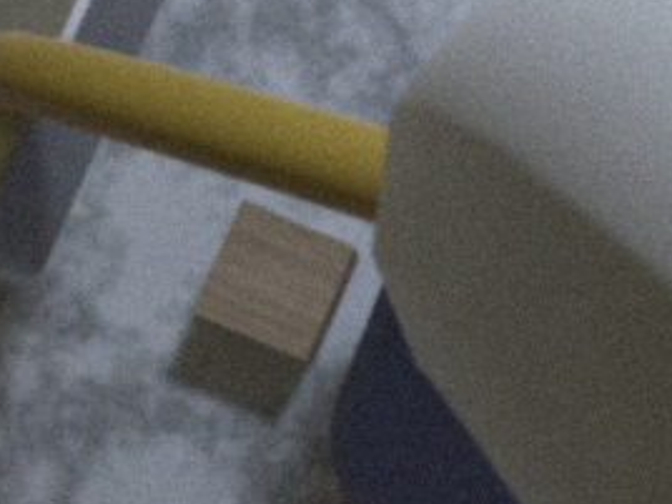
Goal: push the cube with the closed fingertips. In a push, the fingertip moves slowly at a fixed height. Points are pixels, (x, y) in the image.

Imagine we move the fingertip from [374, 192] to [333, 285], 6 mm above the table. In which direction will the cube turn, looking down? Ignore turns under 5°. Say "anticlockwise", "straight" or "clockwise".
clockwise
